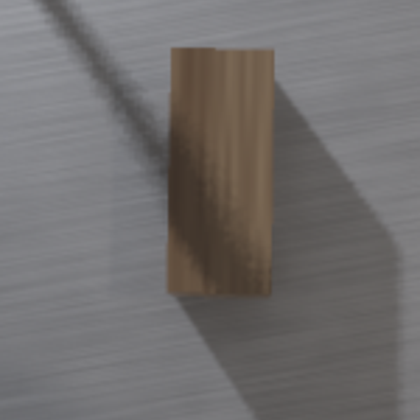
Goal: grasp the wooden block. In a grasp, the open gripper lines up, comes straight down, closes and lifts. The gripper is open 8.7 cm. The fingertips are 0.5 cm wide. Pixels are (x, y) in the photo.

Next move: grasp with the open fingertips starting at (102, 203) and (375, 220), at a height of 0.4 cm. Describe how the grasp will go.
It's held firmly, and lifts cleanly.
